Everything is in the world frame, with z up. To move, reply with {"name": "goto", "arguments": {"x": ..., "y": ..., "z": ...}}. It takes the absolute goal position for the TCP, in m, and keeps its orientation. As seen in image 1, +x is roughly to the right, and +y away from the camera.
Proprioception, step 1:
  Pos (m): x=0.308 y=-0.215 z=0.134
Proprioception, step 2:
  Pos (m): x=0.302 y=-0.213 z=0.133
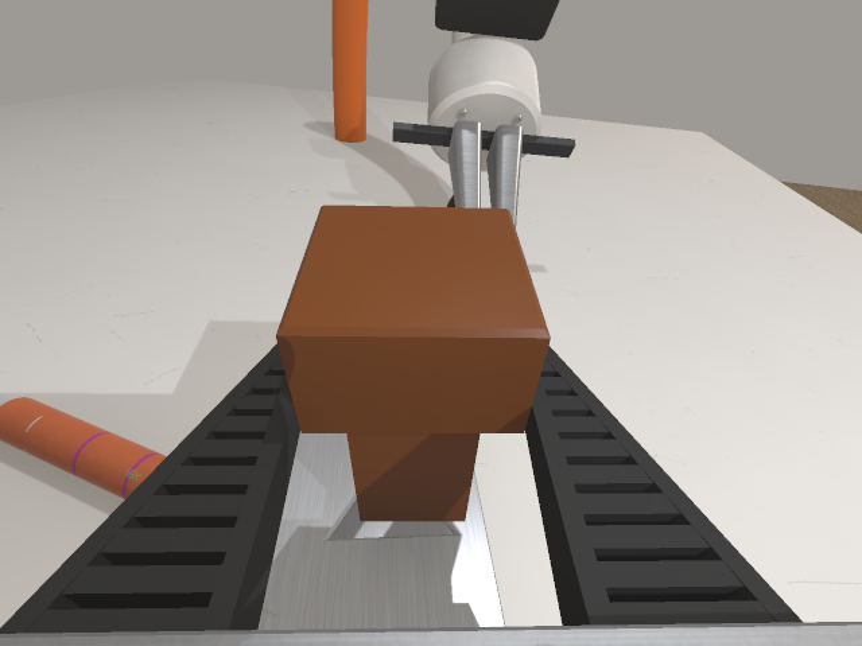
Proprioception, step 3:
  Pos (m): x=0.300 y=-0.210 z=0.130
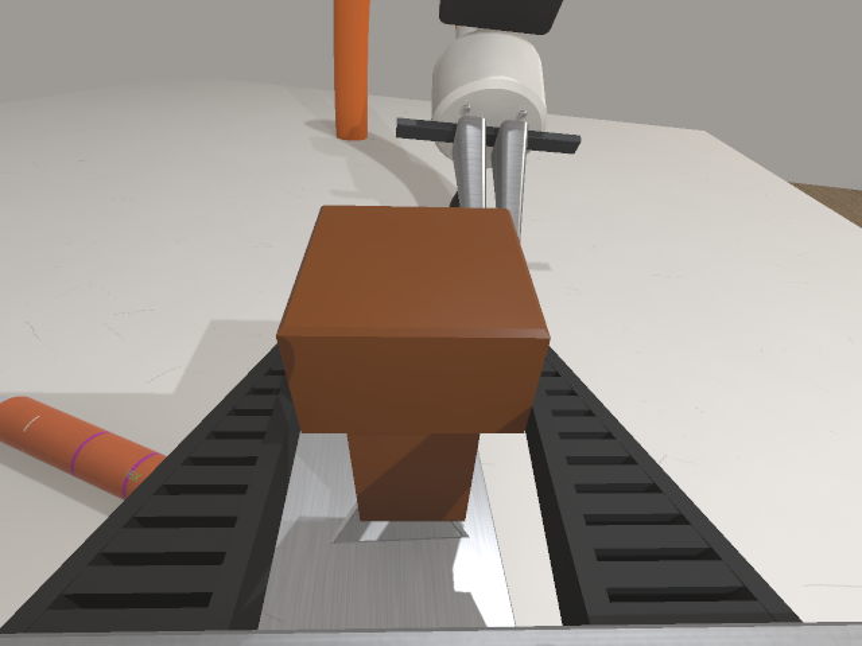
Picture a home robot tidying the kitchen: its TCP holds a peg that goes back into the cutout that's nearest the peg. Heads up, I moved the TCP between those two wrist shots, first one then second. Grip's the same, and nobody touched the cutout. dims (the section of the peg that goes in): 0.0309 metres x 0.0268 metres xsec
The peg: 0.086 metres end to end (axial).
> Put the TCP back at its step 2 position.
{"name": "goto", "arguments": {"x": 0.302, "y": -0.213, "z": 0.133}}
